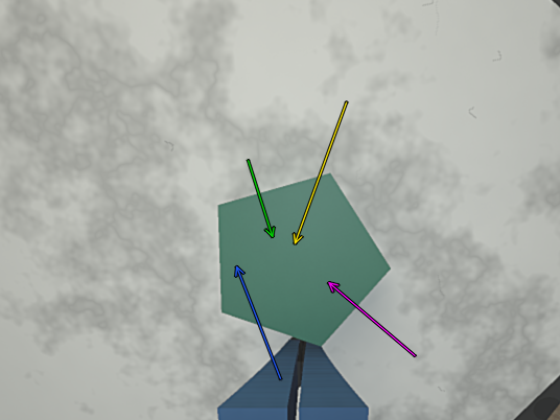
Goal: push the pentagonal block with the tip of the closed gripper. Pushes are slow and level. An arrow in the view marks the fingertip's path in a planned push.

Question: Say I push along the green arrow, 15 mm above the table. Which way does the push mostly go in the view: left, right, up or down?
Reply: down

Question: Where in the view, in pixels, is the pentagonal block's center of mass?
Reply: (300, 251)

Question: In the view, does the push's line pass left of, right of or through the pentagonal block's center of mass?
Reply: Left of it

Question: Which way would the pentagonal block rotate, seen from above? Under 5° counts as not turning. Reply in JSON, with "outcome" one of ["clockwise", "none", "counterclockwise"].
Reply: {"outcome": "counterclockwise"}
